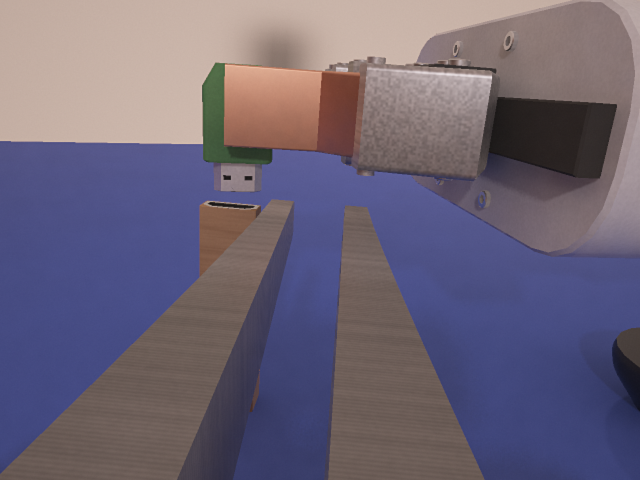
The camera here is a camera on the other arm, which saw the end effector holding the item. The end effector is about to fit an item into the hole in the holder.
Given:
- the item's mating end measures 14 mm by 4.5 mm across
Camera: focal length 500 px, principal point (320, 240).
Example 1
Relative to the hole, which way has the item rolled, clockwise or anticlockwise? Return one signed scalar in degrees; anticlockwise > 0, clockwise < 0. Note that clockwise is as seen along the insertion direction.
14
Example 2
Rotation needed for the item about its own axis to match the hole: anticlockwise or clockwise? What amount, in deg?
14° clockwise
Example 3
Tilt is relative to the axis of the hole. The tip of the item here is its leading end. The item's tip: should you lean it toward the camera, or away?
toward
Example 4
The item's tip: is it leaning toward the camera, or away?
away
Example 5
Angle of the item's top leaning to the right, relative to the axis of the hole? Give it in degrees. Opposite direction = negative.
-1
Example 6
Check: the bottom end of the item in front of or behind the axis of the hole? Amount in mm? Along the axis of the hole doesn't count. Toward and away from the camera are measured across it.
1.4 mm in front
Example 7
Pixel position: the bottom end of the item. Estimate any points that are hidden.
(237, 190)
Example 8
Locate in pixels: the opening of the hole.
(230, 205)
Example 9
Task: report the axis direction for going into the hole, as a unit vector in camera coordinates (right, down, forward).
[-0.07, 0.95, 0.29]
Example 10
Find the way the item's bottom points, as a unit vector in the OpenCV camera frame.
[-0.06, 0.94, 0.33]
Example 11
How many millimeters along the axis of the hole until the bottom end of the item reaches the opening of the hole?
5.1 mm
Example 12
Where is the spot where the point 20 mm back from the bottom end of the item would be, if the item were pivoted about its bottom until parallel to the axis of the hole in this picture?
(239, 121)
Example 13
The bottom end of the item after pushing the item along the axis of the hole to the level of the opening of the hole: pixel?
(237, 206)
